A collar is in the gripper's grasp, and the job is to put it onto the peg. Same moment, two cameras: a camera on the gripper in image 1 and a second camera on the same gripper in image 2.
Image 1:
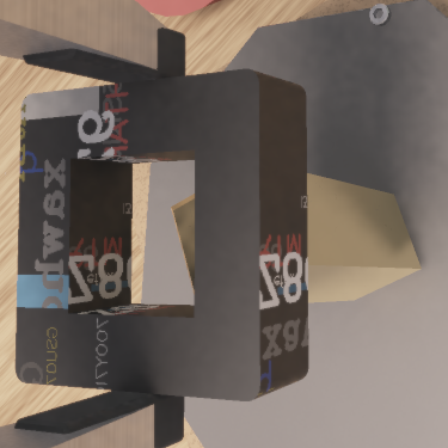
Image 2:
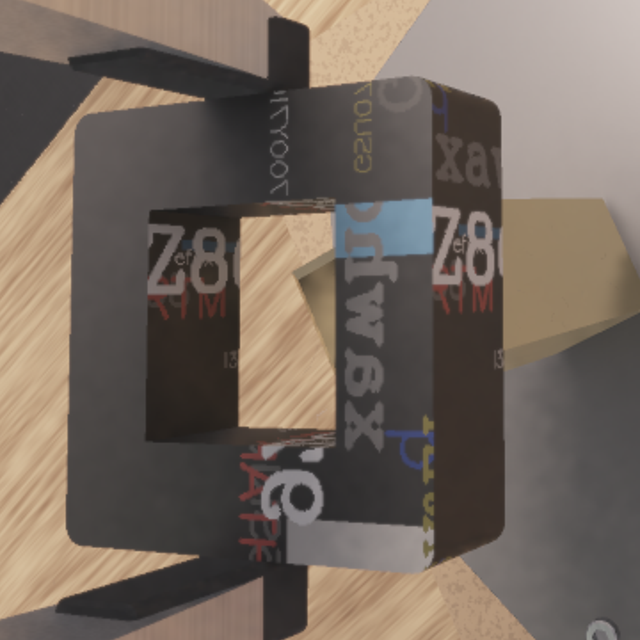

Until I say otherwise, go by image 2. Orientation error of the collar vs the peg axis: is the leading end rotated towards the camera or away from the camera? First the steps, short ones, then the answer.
If it were straight, the collar would be seen about 38° from end-on
It's seen about 40° from end-on
Its rear end leans 40 - 38 = 2° away from the camera, so its leading end points towards the camera
=> towards

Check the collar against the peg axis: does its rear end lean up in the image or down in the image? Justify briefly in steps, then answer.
Leading end at (324,320)
10 mm back along its center line: (265,322)
If it were straight, that would be at (268,330)
The difference has a component of 8.0 px up in the image
At about 8.6 px/mm, that's 8.0 / 8.6 = 0.9 mm
Its rear end leans asin(0.9 / 10) = 5° that way, so its leading end points down in the image
=> up

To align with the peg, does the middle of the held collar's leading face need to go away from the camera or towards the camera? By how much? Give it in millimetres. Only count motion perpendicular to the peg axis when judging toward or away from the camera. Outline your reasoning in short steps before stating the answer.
Image 2: leading end at (324,320), peg at (376,313)
Image 1: leading end at (188,231), peg at (218,233)
Let g be the gap along the axis, d the offset away from image 2's camera, and s the offset downward in image 2
s ≈ -0.4 mm
In image 2 it looks 6.3 mm out along the axis: 0.58 g + 0.81 d = 6.3
In image 1 it looks 5.5 mm out along the axis: 0.65 g - 0.74 d + 0.16 s = 5.5
Solving: g = 9.6 mm, d = 0.9 mm
=> 0.9 mm towards

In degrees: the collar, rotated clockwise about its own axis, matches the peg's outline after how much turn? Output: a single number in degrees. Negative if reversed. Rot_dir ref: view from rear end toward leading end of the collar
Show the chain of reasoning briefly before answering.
Across its leading end, its midline runs from (323,531) to (324,115)
Matched to the peg, that would run from (392,517) to (261,138)
So it's rolled about 23° clockwise
=> -23
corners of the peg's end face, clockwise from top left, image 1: (172,210), (242,171), (268,258), (195,295)
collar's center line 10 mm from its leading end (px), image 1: (148,233)
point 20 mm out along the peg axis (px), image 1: (140,226)
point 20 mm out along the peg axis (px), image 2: (273,332)
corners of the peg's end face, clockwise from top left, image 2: (297,279), (403,219), (460,349), (350,405)
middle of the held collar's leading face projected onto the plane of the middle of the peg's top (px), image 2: (370,311)
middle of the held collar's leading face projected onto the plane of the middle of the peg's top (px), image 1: (222,234)
